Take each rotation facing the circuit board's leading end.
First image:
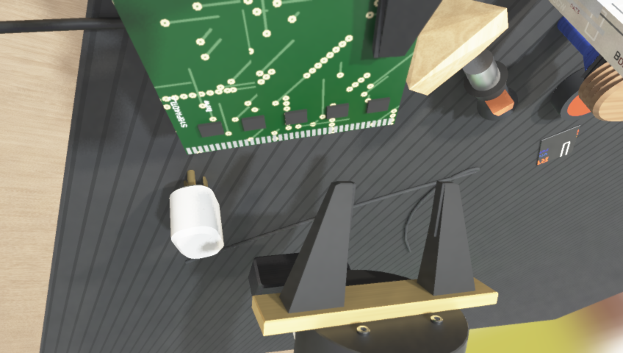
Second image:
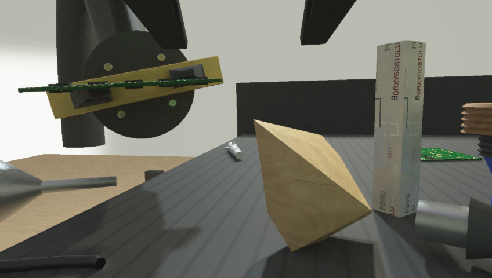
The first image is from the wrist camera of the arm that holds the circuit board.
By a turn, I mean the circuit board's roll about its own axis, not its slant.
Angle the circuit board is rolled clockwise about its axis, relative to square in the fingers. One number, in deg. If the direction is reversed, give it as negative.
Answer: 9
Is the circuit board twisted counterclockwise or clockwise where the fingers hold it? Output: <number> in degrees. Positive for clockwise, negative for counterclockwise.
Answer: 9
